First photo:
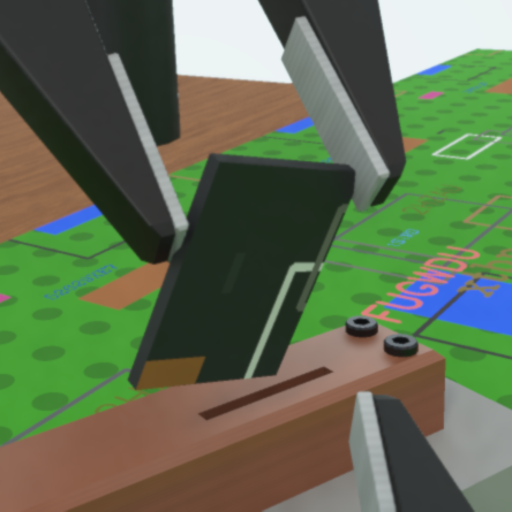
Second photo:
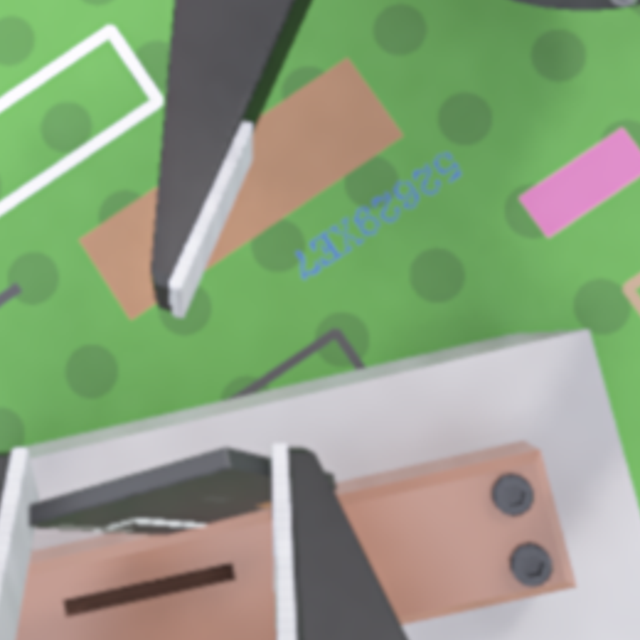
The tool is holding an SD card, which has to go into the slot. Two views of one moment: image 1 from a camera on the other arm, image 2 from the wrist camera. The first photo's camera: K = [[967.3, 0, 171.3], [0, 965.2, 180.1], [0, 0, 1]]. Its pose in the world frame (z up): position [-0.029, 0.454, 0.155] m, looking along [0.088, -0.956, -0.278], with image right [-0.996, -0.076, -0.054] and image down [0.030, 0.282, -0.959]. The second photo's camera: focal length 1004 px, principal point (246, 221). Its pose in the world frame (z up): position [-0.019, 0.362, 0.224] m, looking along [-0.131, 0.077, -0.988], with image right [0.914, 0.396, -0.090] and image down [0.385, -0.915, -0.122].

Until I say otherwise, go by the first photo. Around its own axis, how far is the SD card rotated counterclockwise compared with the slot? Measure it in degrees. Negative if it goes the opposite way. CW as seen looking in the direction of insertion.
2
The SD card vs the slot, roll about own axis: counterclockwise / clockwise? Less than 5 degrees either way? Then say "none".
none
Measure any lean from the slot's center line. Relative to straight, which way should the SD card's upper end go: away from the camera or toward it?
Its upper end should go away from the camera.
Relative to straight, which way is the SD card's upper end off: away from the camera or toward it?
Its upper end is off toward the camera.
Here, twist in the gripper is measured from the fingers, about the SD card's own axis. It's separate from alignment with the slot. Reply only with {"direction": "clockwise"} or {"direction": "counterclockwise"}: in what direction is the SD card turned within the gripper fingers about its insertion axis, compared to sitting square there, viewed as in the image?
{"direction": "counterclockwise"}
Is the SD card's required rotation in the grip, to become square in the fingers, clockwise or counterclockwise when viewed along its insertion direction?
Clockwise
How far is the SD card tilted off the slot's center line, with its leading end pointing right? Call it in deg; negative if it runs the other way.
-21
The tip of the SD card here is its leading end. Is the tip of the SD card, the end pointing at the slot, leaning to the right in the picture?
No
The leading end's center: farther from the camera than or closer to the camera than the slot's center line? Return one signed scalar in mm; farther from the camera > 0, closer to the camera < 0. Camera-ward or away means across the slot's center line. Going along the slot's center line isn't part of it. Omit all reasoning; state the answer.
-18.0
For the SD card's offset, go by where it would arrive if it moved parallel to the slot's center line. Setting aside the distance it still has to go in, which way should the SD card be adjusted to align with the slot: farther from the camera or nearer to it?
Farther
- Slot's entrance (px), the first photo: (268, 392)
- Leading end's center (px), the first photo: (205, 378)
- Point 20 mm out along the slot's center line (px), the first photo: (264, 270)
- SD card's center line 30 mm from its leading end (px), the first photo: (285, 177)
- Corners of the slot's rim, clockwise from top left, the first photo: (197, 413), (323, 366), (334, 371), (206, 420)
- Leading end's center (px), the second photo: (248, 505)
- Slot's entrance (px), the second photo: (148, 589)
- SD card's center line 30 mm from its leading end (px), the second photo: (129, 489)
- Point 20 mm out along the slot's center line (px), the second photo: (117, 630)
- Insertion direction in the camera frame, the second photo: [0.09, 0.12, 0.99]
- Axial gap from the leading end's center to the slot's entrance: 12.0 mm
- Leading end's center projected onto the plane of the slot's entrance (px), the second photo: (256, 491)
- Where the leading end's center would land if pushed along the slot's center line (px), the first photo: (209, 458)
